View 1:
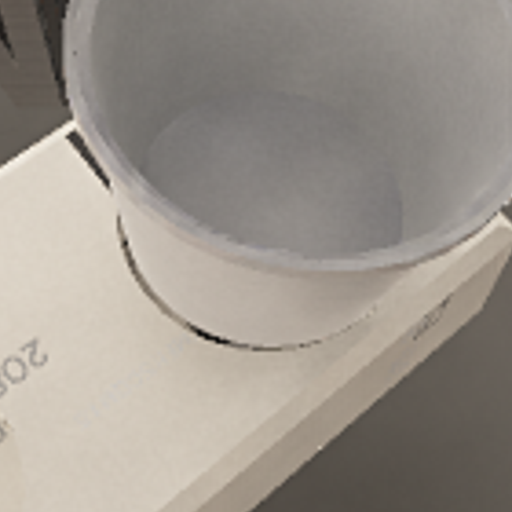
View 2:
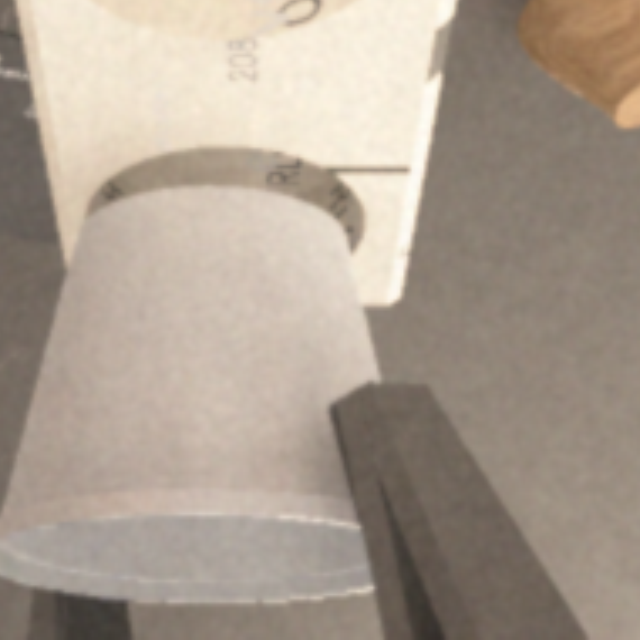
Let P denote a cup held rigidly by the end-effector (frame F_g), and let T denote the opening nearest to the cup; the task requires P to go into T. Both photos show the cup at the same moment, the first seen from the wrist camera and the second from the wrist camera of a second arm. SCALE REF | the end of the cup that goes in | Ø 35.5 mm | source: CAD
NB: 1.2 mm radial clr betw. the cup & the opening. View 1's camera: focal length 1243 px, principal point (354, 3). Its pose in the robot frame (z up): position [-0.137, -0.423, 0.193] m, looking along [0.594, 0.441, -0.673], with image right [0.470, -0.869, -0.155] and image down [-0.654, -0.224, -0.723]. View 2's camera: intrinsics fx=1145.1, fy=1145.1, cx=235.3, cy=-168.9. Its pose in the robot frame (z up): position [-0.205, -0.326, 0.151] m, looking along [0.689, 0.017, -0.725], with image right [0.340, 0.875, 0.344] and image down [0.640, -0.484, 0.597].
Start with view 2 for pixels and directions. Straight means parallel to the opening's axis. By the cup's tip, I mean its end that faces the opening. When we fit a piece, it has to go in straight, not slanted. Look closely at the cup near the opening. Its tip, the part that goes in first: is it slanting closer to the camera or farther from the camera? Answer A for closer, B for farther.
A
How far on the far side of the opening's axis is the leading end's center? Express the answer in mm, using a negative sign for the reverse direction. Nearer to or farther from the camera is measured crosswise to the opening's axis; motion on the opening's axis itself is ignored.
-1.3
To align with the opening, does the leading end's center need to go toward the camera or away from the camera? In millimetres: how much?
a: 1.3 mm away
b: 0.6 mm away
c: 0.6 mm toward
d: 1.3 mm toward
a
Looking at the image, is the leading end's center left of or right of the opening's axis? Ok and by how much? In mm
left, 1.8 mm
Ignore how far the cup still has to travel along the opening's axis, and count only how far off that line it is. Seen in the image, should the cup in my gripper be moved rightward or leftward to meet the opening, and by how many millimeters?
Rightward, 1.8 mm
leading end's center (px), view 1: (269, 208)
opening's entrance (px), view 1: (267, 202)
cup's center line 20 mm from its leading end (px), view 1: (292, 124)
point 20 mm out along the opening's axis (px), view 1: (273, 131)
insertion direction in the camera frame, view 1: [-0.09, 0.54, 0.84]
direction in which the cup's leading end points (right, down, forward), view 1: [-0.18, 0.60, 0.78]
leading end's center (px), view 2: (211, 245)
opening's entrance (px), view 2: (225, 227)
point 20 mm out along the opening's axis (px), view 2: (224, 377)
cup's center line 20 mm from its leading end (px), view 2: (209, 409)
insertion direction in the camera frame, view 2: [0.00, -0.65, 0.76]
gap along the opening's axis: 3.4 mm
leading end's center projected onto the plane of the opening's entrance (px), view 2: (212, 222)
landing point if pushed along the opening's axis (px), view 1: (268, 219)
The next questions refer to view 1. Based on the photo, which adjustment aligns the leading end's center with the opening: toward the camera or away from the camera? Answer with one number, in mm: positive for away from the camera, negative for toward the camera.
+2.2
